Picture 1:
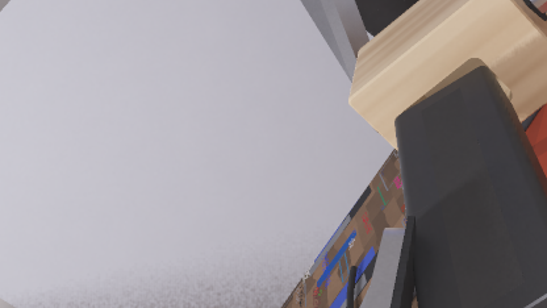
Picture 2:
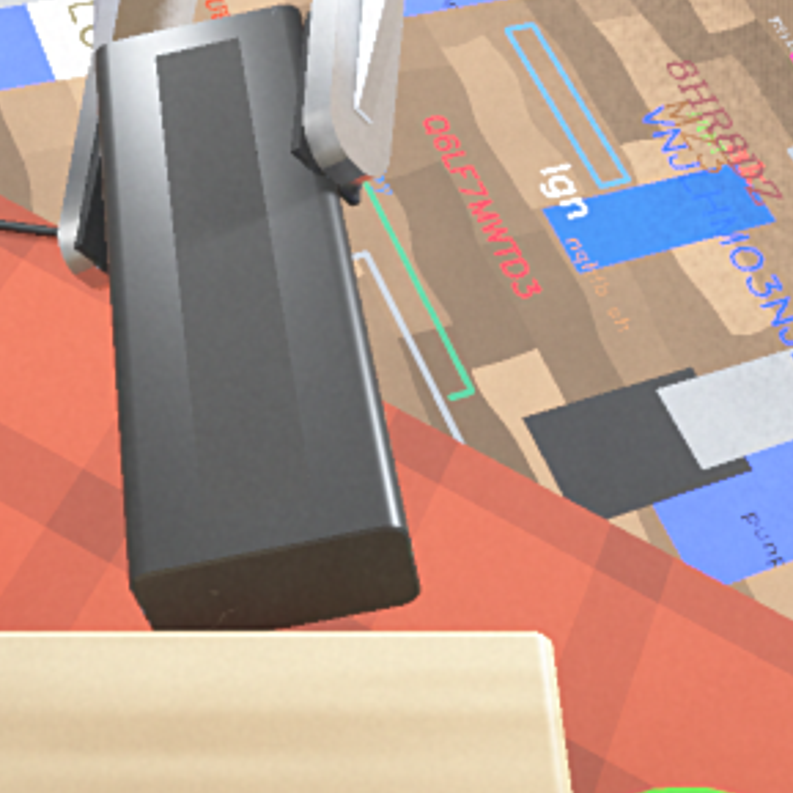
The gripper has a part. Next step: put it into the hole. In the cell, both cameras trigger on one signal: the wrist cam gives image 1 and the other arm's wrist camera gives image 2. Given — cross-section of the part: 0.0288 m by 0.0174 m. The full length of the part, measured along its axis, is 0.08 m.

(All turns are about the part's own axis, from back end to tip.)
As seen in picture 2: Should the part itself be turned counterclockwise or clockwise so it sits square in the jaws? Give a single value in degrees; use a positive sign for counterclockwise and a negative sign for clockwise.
28.8
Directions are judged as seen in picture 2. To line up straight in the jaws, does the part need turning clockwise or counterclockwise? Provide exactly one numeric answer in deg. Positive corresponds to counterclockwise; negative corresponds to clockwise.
28.8
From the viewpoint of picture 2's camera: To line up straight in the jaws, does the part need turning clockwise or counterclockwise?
counterclockwise
